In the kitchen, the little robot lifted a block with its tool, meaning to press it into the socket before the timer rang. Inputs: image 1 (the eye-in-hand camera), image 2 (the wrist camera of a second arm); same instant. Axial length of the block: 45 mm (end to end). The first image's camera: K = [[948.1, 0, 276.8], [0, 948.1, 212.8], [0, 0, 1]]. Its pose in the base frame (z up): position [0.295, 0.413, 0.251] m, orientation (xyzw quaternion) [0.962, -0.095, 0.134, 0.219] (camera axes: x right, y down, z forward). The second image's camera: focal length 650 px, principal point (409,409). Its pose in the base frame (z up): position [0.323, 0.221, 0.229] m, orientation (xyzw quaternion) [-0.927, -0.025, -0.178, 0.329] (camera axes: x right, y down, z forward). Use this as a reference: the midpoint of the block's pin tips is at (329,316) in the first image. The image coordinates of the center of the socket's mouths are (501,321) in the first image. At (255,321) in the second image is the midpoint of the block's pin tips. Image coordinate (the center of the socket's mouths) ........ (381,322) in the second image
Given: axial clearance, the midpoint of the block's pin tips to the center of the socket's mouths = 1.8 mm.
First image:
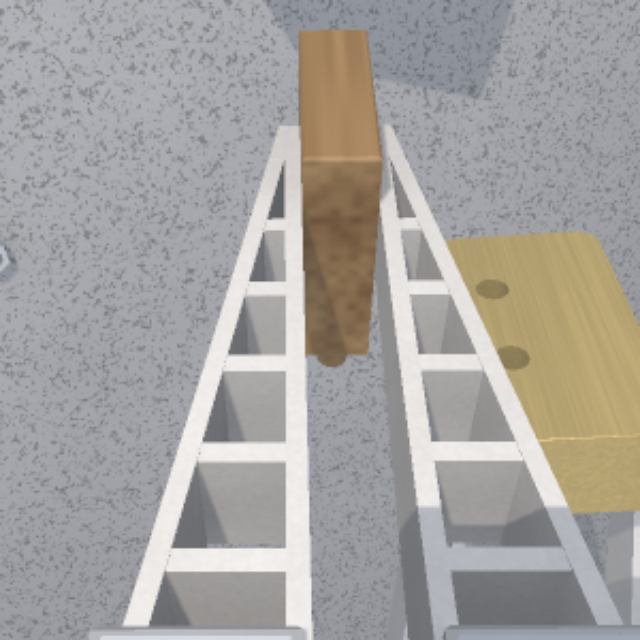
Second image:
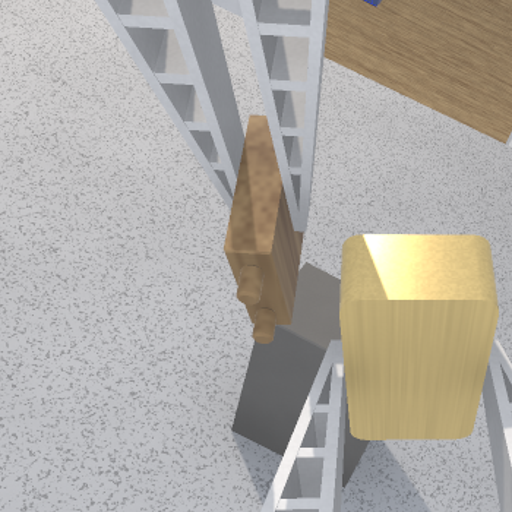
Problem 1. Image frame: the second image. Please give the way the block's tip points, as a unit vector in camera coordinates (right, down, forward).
[-0.05, 0.92, -0.39]

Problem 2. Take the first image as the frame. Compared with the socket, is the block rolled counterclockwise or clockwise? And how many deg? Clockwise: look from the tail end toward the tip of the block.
0 degrees

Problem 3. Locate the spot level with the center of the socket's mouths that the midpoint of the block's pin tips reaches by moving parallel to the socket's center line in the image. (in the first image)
(330,324)

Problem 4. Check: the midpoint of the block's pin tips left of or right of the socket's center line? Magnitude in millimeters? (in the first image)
Left, 28 mm

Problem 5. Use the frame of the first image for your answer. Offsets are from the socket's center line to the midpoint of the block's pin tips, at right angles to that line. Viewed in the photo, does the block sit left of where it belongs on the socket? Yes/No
Yes

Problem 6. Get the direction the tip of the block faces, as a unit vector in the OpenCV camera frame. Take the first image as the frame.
[0.01, 0.74, 0.68]

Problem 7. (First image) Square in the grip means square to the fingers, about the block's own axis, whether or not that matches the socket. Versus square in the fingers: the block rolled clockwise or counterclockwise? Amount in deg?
0 degrees

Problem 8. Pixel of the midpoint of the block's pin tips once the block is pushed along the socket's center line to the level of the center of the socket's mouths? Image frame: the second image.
(254,327)

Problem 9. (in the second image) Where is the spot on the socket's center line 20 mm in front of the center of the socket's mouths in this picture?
(380,255)

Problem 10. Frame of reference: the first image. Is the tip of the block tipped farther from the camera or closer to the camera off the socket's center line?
Farther

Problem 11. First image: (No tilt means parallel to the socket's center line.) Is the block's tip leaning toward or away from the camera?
It's leaning away from the camera.

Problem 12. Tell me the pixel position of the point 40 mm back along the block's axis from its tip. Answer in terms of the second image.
(278,178)

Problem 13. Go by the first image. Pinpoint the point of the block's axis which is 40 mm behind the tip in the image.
(336,119)

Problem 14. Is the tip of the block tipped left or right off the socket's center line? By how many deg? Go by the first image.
Left, 5 degrees

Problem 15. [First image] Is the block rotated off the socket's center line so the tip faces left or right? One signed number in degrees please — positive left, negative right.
5

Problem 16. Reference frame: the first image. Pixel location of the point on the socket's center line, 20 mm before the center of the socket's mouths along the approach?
(507,219)
